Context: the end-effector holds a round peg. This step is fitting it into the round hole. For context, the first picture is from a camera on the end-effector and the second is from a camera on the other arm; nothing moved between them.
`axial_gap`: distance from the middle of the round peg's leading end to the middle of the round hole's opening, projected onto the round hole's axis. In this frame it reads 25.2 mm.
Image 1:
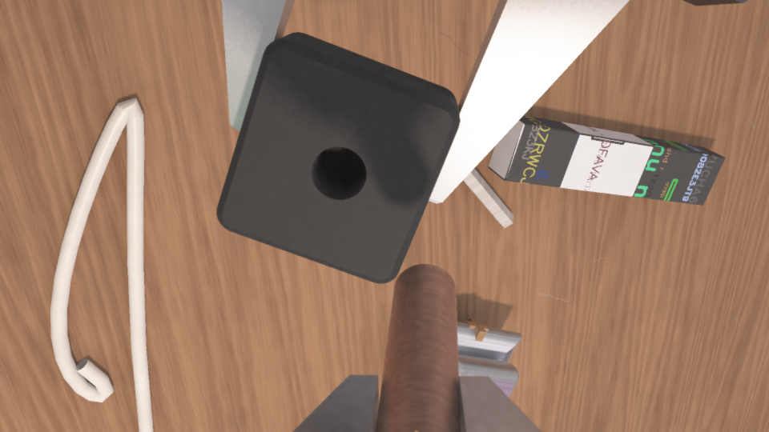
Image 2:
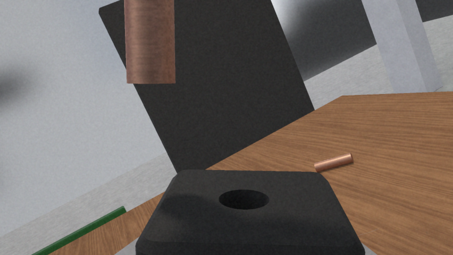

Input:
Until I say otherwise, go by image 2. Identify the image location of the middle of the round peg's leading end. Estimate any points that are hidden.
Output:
(151, 83)
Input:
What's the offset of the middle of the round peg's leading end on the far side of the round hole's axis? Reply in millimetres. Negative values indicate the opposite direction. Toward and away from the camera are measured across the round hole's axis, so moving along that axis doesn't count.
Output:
10.0
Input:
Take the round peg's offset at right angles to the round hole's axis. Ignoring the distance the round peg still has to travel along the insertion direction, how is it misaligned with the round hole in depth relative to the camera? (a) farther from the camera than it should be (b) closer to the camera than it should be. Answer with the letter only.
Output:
a
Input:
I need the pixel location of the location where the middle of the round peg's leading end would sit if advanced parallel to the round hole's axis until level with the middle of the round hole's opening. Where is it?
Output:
(155, 185)
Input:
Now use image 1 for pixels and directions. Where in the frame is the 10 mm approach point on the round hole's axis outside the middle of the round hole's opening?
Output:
(332, 188)
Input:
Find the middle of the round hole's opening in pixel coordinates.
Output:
(338, 173)
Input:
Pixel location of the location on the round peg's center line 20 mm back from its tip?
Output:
(421, 359)
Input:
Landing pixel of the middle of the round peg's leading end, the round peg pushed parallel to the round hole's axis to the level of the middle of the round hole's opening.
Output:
(424, 238)
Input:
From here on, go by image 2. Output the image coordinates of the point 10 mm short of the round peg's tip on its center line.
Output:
(150, 39)
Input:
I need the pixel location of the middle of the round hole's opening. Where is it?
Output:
(243, 198)
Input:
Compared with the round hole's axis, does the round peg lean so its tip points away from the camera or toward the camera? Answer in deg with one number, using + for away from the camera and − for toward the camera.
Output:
-5
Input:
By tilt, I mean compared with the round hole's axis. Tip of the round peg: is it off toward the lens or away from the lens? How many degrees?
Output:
Toward the lens, 5°
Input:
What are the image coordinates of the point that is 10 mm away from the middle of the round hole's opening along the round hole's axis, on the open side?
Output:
(244, 156)
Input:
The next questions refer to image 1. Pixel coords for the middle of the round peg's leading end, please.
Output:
(424, 291)
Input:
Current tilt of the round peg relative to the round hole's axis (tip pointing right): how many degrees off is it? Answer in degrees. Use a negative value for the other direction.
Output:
1
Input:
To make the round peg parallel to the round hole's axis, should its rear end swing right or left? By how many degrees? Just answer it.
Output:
1° right
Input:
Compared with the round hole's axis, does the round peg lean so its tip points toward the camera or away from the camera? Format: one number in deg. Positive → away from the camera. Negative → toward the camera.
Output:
-5
